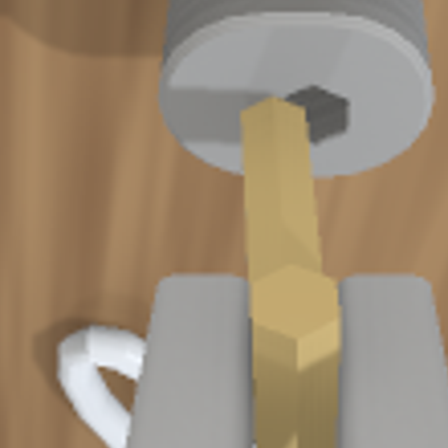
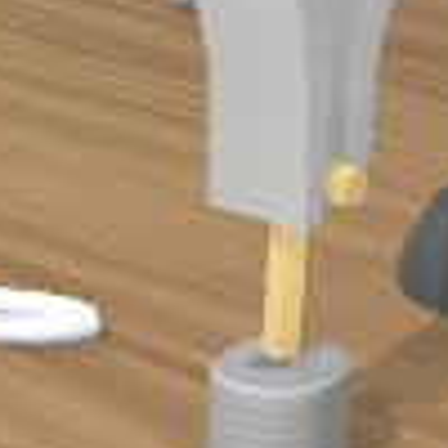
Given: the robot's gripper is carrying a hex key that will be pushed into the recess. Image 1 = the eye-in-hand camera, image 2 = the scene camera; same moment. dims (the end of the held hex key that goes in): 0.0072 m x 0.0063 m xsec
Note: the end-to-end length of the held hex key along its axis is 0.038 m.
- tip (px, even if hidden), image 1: [272, 121]
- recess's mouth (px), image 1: [312, 116]
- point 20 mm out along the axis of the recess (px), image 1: [314, 272]
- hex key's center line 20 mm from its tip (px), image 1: [284, 269]
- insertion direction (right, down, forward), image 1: [0.00, -0.66, 0.75]
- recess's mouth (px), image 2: [269, 361]
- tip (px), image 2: [279, 352]
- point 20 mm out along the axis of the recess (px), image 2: [275, 253]
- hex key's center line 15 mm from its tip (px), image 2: [285, 274]
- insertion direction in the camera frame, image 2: [-0.04, 0.94, 0.34]
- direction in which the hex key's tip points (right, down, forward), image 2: [-0.06, 0.91, 0.41]
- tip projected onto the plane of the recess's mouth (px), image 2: [279, 354]
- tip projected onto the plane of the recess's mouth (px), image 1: [273, 119]
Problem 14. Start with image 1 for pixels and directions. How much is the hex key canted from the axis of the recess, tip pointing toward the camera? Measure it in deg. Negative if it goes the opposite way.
-3
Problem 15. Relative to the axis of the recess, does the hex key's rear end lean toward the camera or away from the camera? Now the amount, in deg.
toward, 3 degrees
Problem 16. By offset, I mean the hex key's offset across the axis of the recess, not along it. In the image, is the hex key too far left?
Yes
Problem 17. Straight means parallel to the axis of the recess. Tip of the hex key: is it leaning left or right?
Left.
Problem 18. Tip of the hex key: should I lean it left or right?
Right.
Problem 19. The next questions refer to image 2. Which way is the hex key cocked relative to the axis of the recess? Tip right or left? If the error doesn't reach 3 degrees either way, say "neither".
neither
